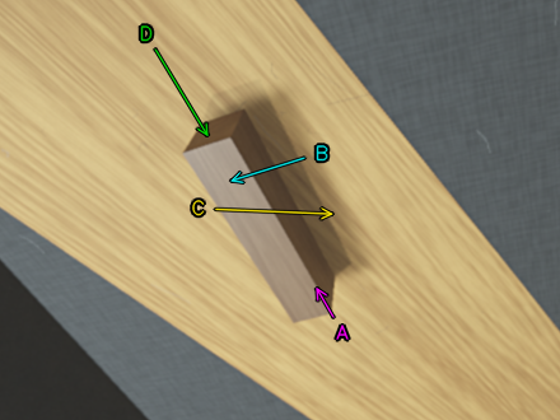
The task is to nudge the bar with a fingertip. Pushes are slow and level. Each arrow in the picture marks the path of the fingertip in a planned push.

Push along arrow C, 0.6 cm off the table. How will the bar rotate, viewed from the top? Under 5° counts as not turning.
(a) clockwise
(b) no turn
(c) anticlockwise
a
